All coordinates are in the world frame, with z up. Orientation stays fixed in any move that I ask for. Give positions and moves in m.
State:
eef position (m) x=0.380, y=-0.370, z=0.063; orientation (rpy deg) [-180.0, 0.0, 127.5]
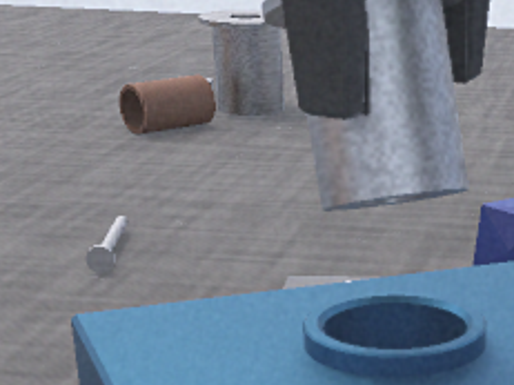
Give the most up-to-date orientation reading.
[-180.0, 0.0, 127.5]
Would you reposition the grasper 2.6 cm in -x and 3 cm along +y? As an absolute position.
x=0.354, y=-0.340, z=0.063
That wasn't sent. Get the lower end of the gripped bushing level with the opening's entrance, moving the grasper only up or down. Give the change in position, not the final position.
x=0.000, y=0.000, z=-0.022
